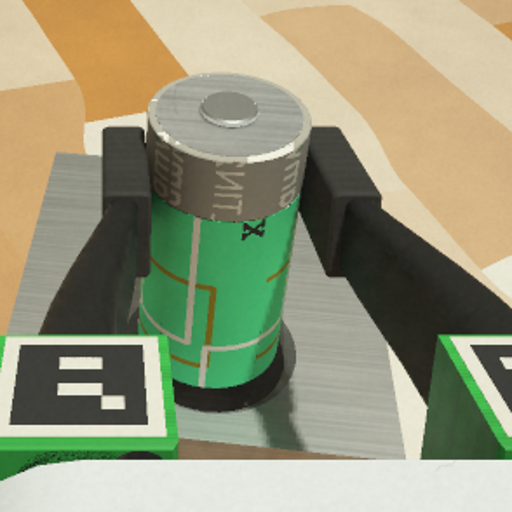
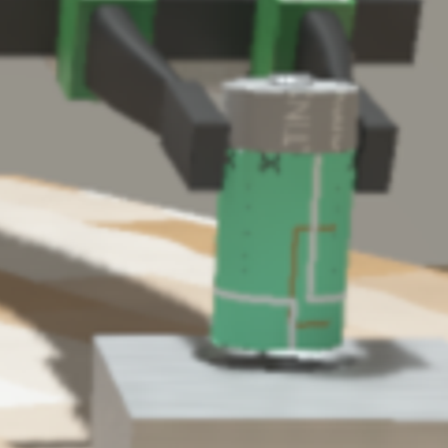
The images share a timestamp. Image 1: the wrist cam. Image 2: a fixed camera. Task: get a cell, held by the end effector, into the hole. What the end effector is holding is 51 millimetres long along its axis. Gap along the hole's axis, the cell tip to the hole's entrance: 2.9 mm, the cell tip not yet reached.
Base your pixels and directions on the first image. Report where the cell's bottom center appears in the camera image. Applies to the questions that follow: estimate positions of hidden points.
(207, 335)

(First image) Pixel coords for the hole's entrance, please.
(209, 344)

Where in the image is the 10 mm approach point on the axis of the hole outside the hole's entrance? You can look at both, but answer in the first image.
(213, 306)

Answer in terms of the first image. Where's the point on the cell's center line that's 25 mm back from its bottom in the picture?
(217, 233)

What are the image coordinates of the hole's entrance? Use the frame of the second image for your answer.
(273, 357)

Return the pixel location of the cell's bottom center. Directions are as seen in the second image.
(276, 342)

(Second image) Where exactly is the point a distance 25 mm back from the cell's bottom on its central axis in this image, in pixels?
(283, 215)

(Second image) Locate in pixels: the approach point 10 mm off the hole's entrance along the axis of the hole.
(276, 306)

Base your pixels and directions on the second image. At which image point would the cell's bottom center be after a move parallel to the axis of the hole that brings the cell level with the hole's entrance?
(276, 356)

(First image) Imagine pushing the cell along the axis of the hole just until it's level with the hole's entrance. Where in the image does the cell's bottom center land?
(206, 346)

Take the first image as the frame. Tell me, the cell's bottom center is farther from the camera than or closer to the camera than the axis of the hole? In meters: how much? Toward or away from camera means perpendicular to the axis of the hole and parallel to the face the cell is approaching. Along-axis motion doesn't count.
0.000 m

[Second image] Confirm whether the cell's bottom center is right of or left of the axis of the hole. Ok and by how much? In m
0.000 m
